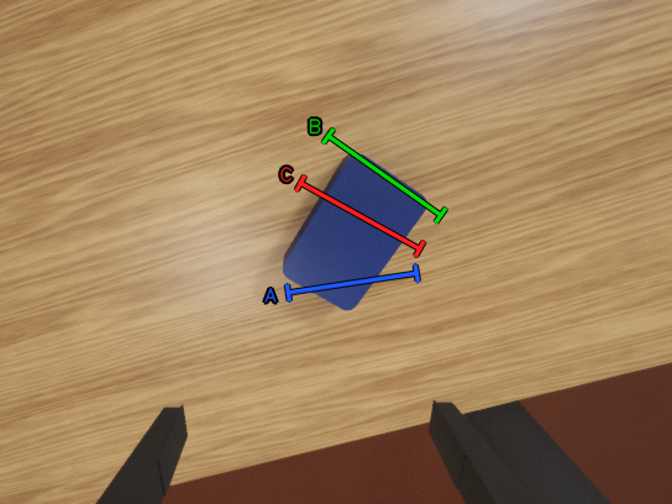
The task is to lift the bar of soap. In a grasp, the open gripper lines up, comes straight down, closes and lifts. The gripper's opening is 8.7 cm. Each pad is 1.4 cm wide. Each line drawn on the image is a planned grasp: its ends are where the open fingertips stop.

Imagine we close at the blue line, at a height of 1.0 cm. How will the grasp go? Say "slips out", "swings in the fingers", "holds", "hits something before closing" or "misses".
slips out
